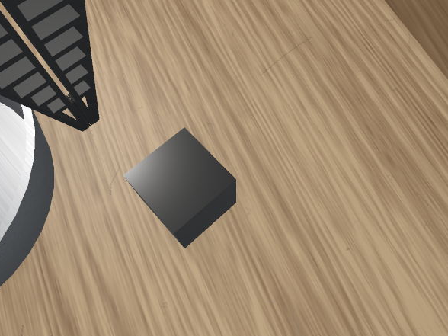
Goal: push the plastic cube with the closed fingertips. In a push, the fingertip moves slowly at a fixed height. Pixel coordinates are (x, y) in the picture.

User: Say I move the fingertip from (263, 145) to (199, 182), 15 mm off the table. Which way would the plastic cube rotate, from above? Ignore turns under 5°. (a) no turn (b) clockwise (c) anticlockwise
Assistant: a
